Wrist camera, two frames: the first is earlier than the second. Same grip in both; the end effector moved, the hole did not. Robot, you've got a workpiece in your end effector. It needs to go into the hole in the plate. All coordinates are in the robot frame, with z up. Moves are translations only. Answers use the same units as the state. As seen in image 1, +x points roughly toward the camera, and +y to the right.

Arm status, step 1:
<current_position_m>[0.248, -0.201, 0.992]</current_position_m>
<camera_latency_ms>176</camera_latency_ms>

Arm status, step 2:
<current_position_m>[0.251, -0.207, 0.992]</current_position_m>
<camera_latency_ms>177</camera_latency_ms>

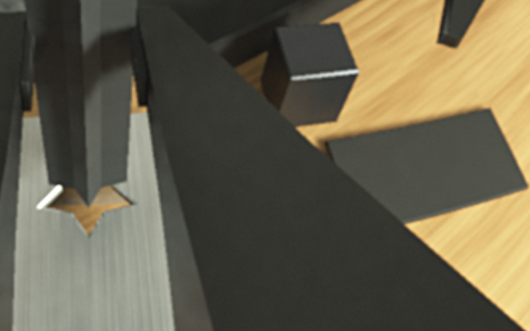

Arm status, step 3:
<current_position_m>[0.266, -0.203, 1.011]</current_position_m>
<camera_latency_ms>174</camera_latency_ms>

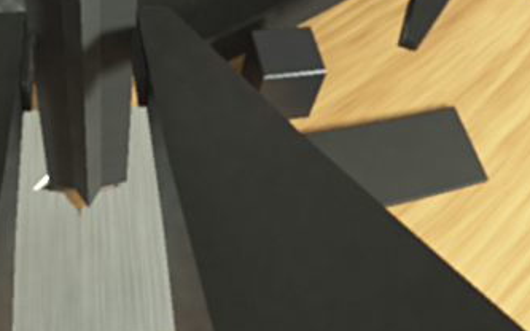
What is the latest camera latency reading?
174 ms
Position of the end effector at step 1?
[0.248, -0.201, 0.992]
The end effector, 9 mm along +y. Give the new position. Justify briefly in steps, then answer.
Now at [0.266, -0.203, 1.011]
Move by [0.000, 0.009, 0.000]
x: 0.266 + 0.000 = 0.266
y: -0.203 + 0.009 = -0.194
z: 1.011 + 0.000 = 1.011
=> [0.266, -0.194, 1.011]
